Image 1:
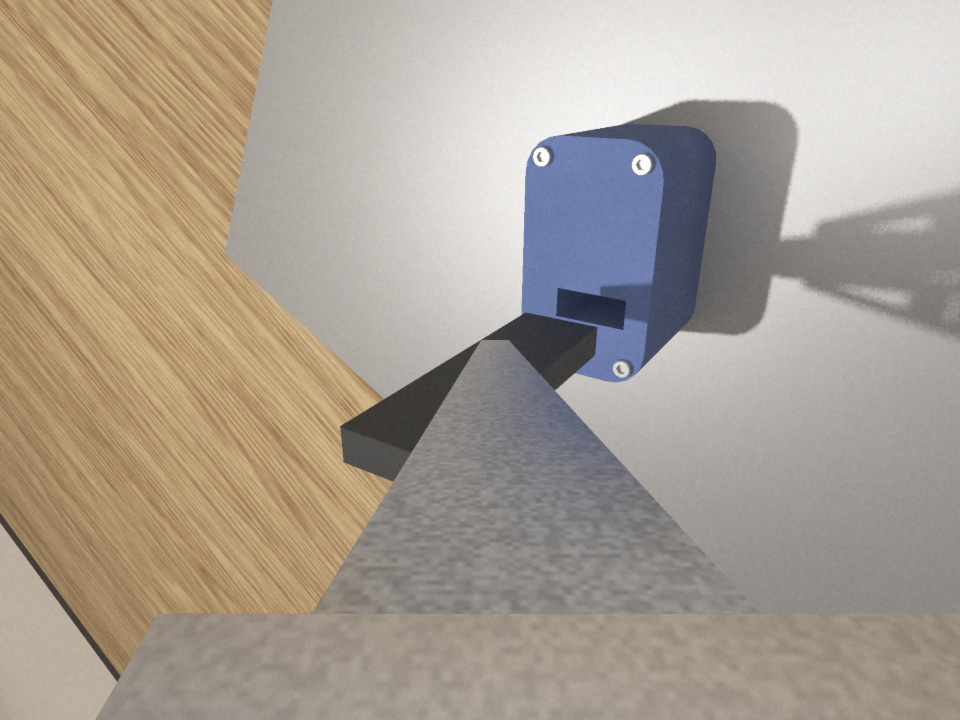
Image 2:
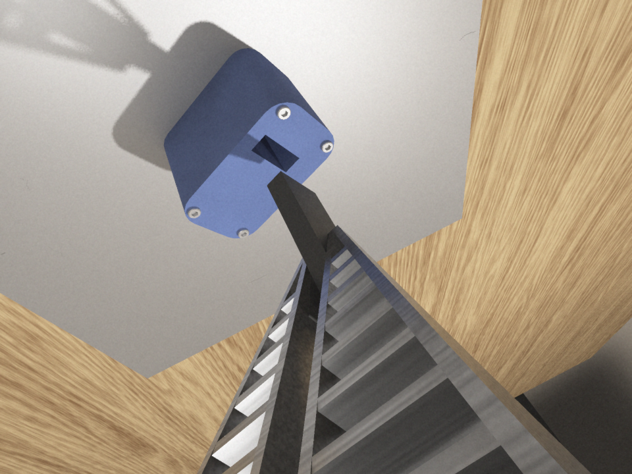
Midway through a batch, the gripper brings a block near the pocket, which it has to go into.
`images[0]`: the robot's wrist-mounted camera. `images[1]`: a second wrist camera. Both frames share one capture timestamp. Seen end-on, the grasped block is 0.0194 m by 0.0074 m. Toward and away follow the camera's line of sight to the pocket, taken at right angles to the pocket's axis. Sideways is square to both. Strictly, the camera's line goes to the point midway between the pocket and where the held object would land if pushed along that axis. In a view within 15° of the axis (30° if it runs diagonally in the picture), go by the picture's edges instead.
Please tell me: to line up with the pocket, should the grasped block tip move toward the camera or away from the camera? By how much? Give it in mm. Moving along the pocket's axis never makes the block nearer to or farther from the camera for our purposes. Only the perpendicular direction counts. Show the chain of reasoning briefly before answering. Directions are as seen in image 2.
Image 2: tip at x=291, y=189, pocket at x=276, y=154
Image 1: tip at x=560, y=333, pocket at x=589, y=308
Let g be the gap along the axis, d the offset away from image 2's camera, and s the offset to the right in image 2
s ≈ -1.6 mm
In image 2 it looks 13.5 mm out along the axis: 0.65 g + 0.76 d + 0.01 s = 13.5
In image 1 it looks 0.9 mm across the axis (down is positive): -0.89 d + 0.45 s = 0.9
Solving: g = 22.9 mm, d = -1.8 mm
Answer: away, 1.8 mm
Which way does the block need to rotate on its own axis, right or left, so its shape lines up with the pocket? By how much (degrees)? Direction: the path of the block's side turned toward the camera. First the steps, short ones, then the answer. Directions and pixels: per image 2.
Across its tip, its midline runs from x=284, y=196 to x=298, y=182
Matched to the pocket, that would run from x=284, y=196 to x=298, y=182
So it's rolled about 0°
Answer: 0°
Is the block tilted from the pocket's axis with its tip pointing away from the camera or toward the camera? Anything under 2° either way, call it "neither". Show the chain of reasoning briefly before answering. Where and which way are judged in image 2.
Tip at x=291, y=189
30 mm back along its center line: x=323, y=246
If it were straight, that would be at x=325, y=246
The difference has a component of 1.3 px toward the camera
At about 1.81 px/mm, that's 1.3 / 1.81 = 0.7 mm
Its rear end leans asin(0.7 / 30) = 1° that way, so its tip points away from the camera
Answer: neither
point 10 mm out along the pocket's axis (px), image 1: x=574, y=319
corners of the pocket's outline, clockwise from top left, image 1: x=557, y=287, x=626, y=300, x=623, y=330, x=556, y=315
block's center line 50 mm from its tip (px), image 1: x=446, y=416
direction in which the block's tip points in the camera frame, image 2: [-0.38, -0.68, 0.62]
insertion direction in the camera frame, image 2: [-0.40, -0.69, 0.61]
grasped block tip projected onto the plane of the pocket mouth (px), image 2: x=270, y=153
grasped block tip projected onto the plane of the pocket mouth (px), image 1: x=597, y=307
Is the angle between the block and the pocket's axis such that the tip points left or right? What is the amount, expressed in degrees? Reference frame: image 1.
left, 2°
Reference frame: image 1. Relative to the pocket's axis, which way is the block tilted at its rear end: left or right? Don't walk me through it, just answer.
right
